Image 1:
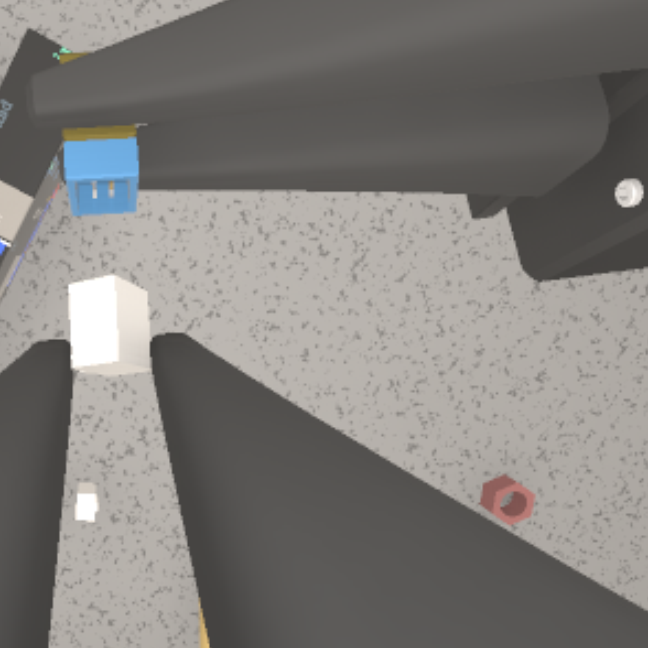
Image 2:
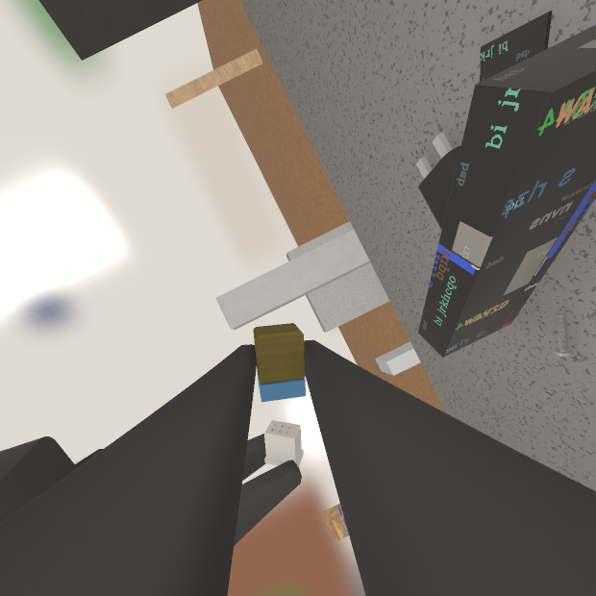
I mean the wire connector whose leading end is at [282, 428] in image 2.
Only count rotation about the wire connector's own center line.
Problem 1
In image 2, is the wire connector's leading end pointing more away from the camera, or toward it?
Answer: toward
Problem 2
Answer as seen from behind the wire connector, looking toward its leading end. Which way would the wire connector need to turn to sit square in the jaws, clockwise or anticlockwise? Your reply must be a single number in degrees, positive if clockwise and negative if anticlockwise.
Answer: +28.3
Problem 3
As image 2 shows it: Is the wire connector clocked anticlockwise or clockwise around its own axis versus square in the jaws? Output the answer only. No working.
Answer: clockwise
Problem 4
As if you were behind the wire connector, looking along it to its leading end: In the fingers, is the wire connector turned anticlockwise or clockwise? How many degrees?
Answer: 28.3 degrees anticlockwise
